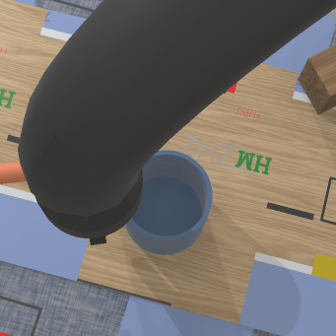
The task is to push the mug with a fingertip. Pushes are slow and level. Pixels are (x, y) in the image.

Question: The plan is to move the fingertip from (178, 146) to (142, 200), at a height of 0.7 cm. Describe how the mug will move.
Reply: It slides, and turns counterclockwise by about 30° (seen from above).
